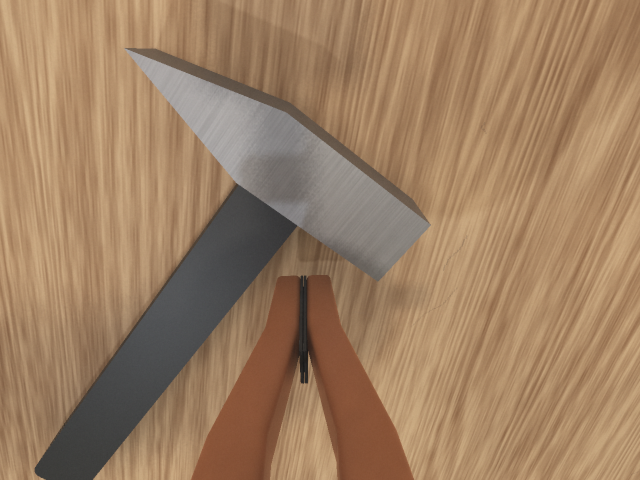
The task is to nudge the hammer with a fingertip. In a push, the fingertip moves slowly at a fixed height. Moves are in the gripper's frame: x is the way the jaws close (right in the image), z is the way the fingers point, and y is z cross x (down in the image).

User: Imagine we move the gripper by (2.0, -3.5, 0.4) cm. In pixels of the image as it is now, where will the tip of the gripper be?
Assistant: (367, 186)

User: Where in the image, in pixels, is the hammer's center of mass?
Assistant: (288, 191)

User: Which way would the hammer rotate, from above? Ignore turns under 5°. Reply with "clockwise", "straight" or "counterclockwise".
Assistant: counterclockwise

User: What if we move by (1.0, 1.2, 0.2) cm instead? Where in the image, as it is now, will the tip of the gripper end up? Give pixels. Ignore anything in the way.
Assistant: (333, 315)

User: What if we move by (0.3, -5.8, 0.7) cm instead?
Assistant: (308, 107)

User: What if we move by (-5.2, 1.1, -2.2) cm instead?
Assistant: (131, 371)

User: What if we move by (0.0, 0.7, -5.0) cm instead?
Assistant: (304, 443)

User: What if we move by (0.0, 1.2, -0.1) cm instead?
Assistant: (305, 319)
